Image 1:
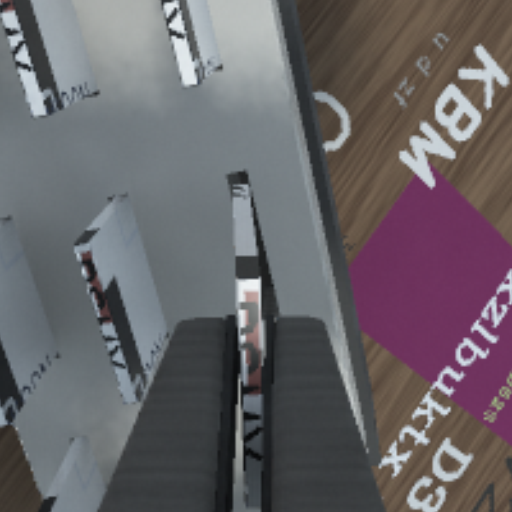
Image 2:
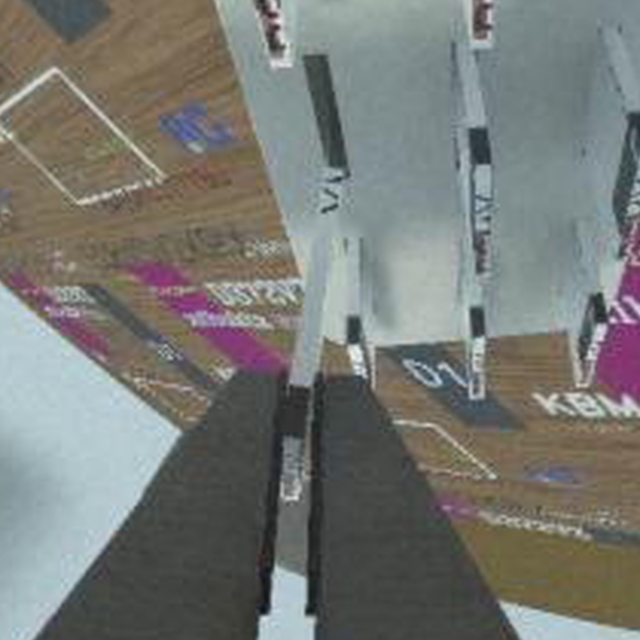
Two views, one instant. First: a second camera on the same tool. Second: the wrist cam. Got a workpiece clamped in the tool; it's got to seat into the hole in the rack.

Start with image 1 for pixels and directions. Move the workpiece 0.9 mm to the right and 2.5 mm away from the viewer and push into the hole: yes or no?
No. Tilt the workpiece's rear end 5.7° to the left and 2.4° away from the viewer, pivoting on its leading end. Twist it 10.9° anticlockwise, as seen from its rear end. Then make that move, and guide it straight in.
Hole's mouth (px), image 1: (254, 248)
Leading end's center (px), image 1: (243, 270)
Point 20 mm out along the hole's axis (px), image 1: (244, 303)
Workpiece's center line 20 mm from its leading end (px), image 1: (248, 338)
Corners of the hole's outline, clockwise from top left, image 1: (225, 174), (246, 170), (280, 317), (261, 320)
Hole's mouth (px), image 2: (328, 122)
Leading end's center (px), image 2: (328, 226)
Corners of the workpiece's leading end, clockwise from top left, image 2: (324, 166), (343, 168), (332, 275), (316, 273)
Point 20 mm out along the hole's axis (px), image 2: (326, 245)
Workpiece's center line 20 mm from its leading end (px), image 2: (306, 371)
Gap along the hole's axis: 15.3 mm
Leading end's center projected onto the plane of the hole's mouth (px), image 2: (330, 135)
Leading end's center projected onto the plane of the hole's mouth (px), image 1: (251, 232)
